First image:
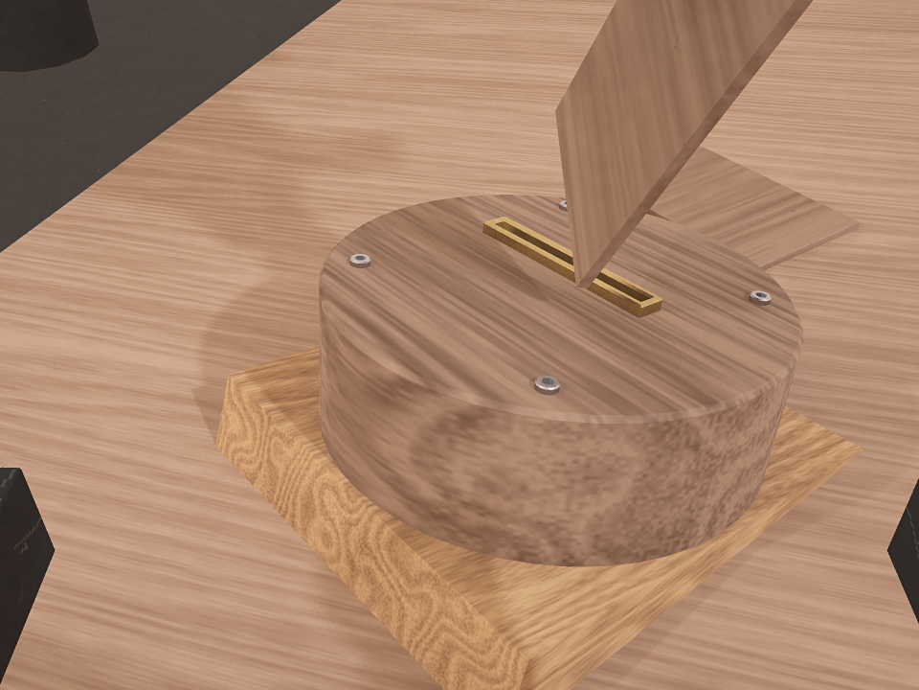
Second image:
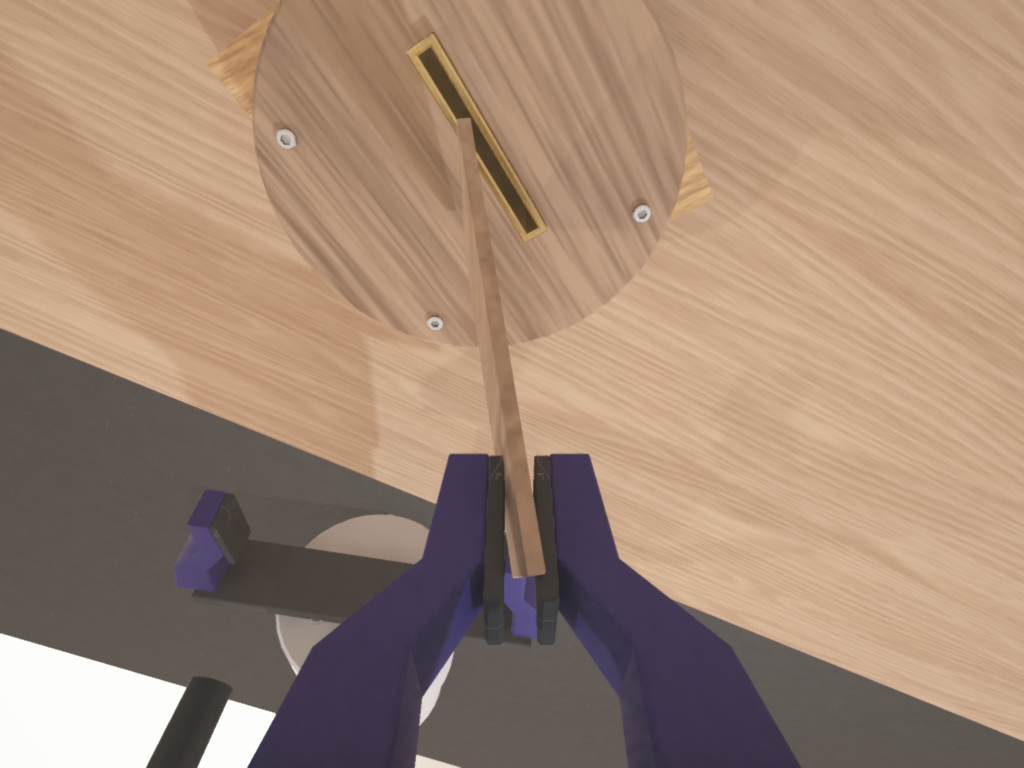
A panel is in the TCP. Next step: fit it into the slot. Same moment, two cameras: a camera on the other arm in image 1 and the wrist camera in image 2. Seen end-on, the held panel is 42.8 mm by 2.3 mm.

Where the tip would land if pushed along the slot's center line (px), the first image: [560, 267]
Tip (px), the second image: [467, 200]
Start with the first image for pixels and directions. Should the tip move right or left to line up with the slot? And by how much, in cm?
Right, 0.12 cm
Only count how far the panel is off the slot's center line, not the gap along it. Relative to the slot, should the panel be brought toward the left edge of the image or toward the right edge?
It should be brought toward the right edge.
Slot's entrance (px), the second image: [483, 150]
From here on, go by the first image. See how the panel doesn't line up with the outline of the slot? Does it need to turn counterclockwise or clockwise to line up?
counterclockwise
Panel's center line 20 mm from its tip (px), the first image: [613, 129]
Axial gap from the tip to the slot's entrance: 1.56 cm
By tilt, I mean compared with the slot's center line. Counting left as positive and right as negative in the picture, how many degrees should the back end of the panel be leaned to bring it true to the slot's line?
17°
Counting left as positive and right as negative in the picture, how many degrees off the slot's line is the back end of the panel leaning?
-17°
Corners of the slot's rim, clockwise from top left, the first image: [493, 222], [504, 219], [651, 296], [640, 300]
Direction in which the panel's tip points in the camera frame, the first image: [-0.29, 0.46, 0.84]
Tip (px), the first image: [570, 195]
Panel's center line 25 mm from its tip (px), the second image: [484, 309]
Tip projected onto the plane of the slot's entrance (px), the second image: [471, 173]
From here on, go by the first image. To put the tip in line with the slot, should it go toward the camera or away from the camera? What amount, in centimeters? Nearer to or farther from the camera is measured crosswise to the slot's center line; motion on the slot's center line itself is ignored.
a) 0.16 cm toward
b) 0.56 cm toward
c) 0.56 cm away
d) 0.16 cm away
c
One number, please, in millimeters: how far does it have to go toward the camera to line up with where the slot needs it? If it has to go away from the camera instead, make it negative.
-5.6 mm
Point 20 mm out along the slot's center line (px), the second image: [479, 182]
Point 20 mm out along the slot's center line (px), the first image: [580, 165]
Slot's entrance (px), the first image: [567, 256]
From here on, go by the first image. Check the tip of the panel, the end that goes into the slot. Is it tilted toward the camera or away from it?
Away from it
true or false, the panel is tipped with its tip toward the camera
false
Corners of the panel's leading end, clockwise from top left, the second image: [456, 118], [470, 116], [475, 257], [465, 258]
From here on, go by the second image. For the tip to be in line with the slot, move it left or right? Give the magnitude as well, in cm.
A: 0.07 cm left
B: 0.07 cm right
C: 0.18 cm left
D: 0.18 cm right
D
